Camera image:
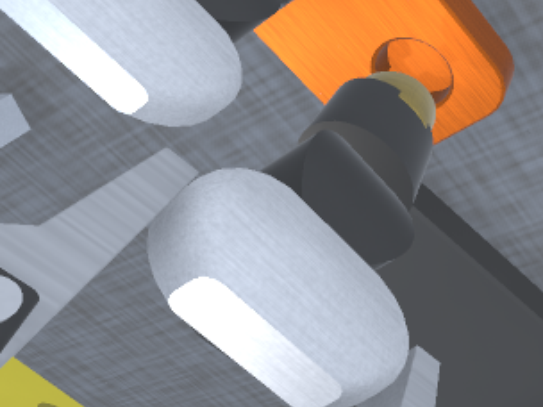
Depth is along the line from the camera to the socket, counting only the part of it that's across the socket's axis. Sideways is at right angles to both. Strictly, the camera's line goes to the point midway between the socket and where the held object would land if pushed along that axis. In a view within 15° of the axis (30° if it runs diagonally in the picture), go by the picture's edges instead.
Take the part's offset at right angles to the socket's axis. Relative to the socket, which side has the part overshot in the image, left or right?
Right

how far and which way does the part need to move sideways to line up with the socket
1.1 mm left

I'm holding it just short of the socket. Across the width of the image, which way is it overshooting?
To the right.

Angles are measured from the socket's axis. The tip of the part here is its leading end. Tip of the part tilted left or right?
Left

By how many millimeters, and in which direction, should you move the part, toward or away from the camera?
3.0 mm away from the camera

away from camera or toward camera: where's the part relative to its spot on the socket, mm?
toward camera, 3.0 mm

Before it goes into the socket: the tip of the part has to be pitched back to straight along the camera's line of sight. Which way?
Toward the lens

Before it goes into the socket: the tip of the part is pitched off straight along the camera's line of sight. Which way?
Away from the lens

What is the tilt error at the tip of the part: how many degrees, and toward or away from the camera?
10.4° away from the camera
